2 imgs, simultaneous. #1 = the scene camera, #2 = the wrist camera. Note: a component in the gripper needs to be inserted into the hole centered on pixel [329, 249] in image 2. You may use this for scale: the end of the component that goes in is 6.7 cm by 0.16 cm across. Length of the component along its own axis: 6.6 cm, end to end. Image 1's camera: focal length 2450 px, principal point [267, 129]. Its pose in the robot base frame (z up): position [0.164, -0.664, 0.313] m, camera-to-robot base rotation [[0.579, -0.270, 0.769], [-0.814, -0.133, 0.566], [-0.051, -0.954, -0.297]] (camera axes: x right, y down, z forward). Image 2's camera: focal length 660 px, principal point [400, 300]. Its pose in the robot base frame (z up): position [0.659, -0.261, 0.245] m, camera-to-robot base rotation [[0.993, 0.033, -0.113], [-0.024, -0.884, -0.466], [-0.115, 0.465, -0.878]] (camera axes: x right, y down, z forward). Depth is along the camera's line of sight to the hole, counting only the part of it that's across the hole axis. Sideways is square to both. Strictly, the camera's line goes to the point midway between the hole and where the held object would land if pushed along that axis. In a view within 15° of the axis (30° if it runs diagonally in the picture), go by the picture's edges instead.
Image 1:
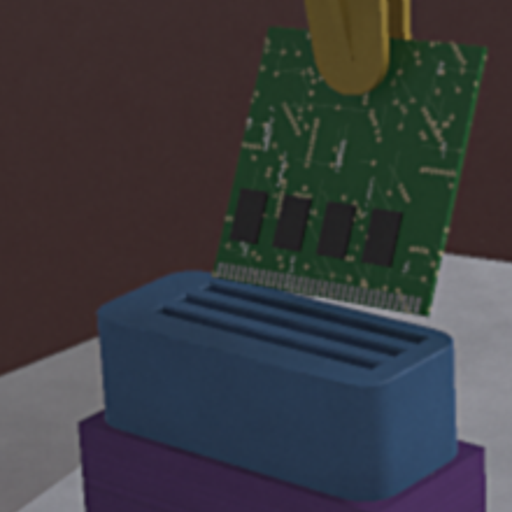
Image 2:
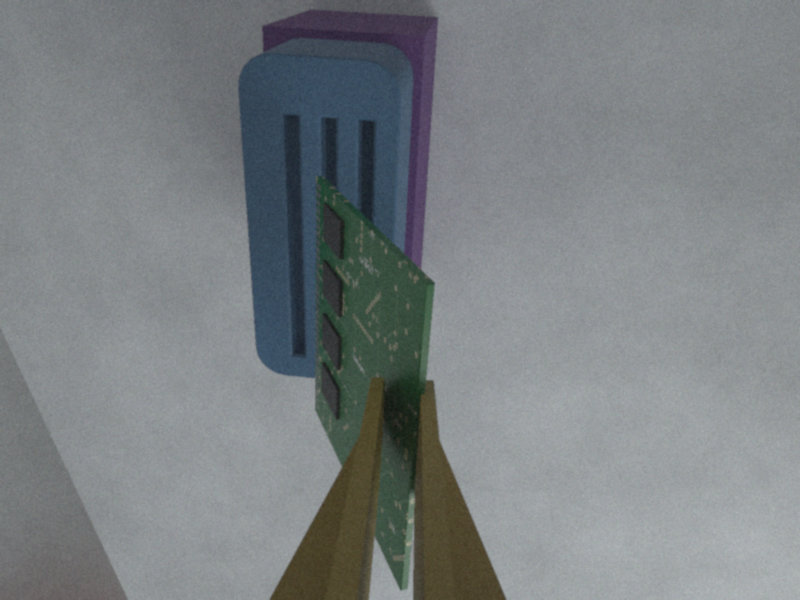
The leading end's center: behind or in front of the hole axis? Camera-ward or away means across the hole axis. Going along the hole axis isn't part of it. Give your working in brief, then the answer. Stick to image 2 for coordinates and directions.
Image 2: leading end at [318, 302], hole at [329, 249]
Image 1: leading end at [316, 296], hole at [286, 323]
Let g be the gap along the axis, d the offset away from image 2's camera, and s the offset to the right in image 2
s ≈ 3.6 mm
In image 2 it looks 13.4 mm out along the axis: 0.45 g + 0.89 d - 0.02 s = 13.4
In image 1 it looks 6.2 mm out along the axis: 0.93 g - 0.33 d + 0.16 s = 6.2
Solving: g = 9.7 mm, d = 10.2 mm
So: Behind
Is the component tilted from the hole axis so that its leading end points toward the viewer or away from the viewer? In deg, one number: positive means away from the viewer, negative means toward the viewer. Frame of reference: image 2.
15
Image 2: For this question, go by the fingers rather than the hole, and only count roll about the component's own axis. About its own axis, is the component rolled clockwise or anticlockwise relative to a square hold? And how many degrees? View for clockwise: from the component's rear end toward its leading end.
1° clockwise
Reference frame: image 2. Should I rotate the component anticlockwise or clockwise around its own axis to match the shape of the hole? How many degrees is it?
1° anticlockwise
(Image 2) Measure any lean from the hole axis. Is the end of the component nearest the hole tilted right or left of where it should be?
left
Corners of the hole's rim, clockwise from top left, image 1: [176, 299], [186, 294], [403, 350], [394, 355]
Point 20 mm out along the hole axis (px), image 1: [282, 248]
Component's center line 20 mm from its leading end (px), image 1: [334, 216]
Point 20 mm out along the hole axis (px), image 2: [311, 282]
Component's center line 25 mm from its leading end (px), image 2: [347, 347]
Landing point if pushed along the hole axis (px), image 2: [326, 285]
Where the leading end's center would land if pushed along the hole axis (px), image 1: [318, 333]
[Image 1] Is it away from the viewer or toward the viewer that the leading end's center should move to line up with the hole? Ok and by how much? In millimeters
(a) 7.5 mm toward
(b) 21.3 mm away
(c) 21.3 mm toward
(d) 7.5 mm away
d
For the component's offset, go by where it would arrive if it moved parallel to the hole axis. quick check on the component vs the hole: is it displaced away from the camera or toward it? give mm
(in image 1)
toward the camera, 7.5 mm
